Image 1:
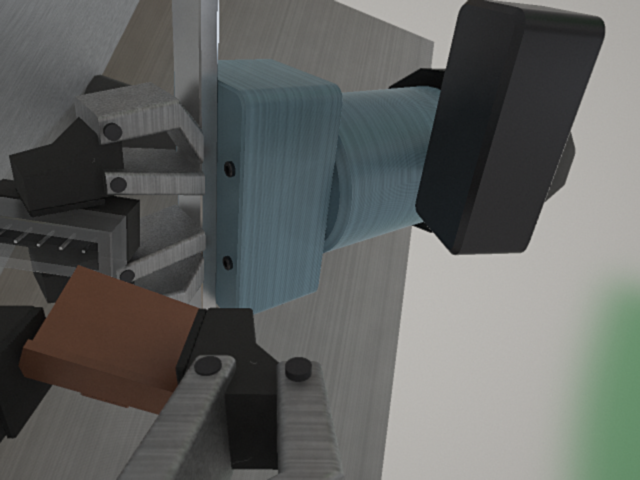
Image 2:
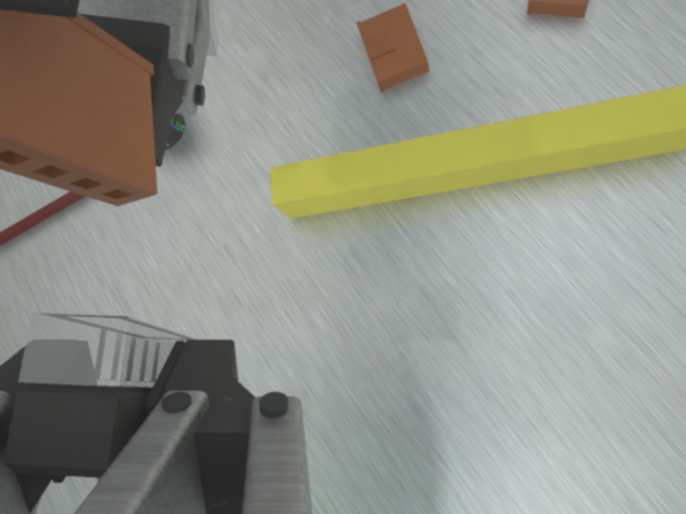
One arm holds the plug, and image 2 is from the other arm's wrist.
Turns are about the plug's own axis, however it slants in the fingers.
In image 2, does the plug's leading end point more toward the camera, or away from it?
Toward

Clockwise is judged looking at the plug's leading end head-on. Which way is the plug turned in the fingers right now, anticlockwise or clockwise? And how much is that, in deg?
Anticlockwise, 27 degrees

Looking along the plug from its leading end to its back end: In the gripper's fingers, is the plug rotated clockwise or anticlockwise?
Anticlockwise

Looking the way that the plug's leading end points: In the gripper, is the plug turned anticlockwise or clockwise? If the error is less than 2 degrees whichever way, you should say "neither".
Clockwise
